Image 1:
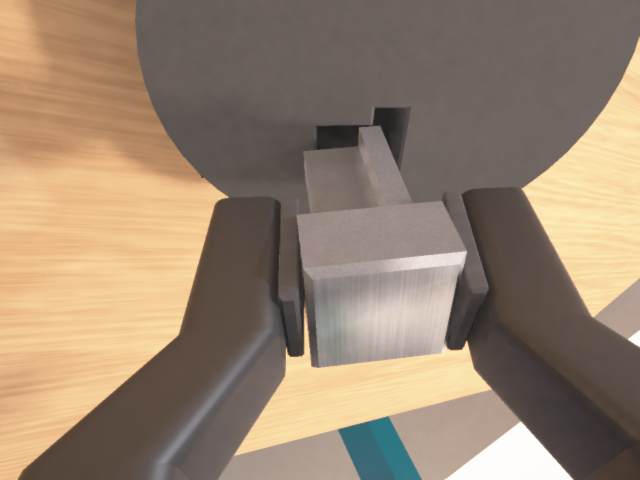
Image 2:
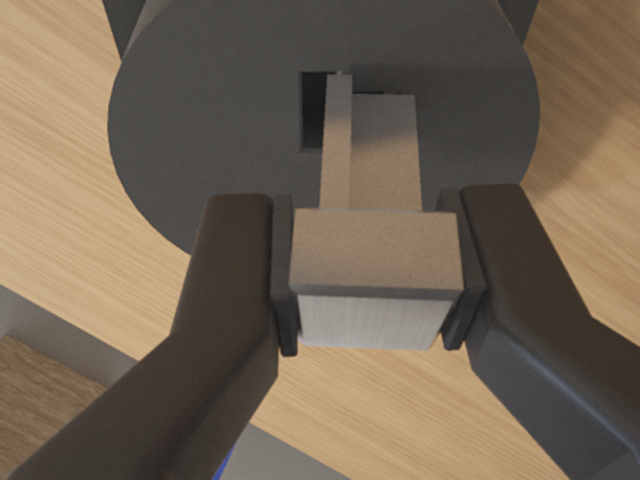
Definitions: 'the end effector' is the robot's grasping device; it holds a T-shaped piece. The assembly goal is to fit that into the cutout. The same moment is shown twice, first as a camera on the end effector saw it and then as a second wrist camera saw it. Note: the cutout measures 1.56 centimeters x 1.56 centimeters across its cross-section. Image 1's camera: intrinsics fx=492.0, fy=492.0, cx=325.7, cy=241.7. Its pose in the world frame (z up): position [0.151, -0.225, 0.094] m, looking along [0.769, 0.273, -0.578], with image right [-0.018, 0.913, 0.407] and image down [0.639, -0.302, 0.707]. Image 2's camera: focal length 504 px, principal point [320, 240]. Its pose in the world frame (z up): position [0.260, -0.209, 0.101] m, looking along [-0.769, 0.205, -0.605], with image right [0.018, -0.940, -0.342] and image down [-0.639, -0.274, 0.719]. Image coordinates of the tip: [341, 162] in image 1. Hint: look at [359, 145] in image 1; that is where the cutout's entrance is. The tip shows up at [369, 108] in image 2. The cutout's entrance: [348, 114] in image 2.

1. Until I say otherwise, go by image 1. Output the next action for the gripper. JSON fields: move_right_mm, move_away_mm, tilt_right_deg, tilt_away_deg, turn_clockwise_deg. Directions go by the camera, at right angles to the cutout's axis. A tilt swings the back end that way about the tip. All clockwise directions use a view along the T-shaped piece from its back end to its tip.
{"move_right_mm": 3.5, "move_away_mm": -2.0, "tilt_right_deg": -6, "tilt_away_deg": 9, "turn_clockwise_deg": 2}
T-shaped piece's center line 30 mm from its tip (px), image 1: [372, 278]
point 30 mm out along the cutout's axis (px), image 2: [364, 254]
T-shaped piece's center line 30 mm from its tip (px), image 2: [369, 273]
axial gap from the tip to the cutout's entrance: 2 mm
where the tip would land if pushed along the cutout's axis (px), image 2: [368, 101]
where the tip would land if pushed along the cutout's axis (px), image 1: [341, 156]
